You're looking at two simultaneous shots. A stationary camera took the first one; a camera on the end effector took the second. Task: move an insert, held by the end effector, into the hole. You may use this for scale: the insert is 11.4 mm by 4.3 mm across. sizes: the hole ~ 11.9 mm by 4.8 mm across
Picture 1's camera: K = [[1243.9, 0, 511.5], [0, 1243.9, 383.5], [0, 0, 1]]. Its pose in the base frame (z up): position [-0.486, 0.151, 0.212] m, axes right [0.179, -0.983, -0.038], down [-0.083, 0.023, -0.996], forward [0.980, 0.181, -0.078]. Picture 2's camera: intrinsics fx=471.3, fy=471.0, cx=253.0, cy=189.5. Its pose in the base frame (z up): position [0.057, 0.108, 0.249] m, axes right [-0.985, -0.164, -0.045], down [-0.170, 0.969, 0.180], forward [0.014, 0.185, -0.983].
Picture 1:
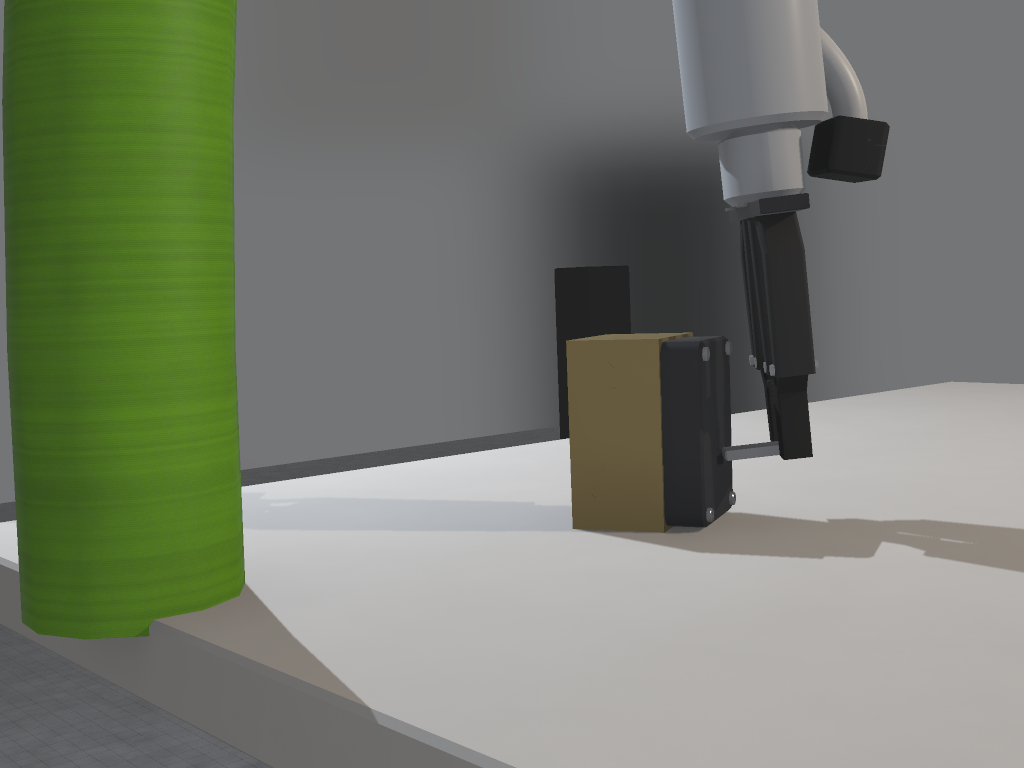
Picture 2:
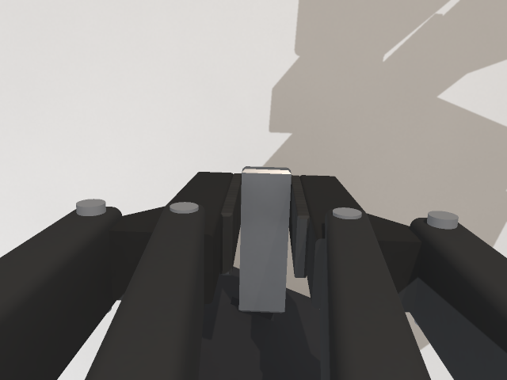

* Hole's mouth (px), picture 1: (720, 459)
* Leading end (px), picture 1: (723, 454)
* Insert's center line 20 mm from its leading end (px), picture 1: (770, 448)
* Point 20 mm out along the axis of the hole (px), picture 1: (766, 460)
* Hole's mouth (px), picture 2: (252, 308)
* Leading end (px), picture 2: (261, 309)
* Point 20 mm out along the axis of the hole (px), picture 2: (282, 240)
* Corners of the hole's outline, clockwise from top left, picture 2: (232, 296), (273, 313), (273, 321), (230, 303)
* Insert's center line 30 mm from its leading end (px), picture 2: (265, 196)
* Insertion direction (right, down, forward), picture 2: [-0.38, 0.91, 0.18]
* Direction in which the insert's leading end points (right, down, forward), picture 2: [-0.03, 0.96, 0.26]
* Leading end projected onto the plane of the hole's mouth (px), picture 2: (258, 316)
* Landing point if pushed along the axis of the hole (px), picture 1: (719, 454)

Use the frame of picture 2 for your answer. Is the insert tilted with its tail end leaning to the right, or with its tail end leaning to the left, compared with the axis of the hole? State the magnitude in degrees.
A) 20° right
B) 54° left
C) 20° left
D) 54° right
C

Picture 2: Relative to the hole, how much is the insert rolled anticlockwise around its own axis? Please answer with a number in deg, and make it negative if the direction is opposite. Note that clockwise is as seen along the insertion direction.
2

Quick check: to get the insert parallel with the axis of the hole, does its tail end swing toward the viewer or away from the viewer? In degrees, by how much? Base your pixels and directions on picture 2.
Away, 8°

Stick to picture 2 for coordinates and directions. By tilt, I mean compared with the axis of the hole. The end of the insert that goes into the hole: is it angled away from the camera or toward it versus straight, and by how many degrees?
Away from the camera, 8°

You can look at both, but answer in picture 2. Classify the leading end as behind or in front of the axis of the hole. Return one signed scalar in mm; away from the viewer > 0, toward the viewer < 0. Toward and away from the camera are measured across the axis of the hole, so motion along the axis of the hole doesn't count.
-2.5

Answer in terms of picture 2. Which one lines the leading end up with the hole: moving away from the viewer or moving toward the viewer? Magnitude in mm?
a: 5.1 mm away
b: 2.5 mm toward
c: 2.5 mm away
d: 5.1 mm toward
c
